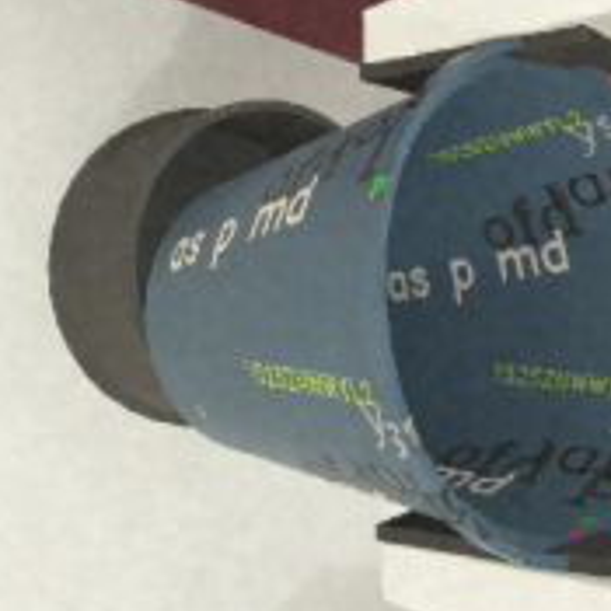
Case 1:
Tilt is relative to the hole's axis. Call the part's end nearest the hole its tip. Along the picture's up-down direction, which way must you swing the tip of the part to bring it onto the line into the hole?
Upward

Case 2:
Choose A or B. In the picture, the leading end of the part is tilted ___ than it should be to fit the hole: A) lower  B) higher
A

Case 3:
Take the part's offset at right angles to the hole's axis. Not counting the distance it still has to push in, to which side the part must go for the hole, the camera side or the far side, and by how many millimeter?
To the far side, 3.5 mm.

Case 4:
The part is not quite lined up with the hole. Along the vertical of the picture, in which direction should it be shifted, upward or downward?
Upward

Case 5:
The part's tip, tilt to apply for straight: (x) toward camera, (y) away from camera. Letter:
y
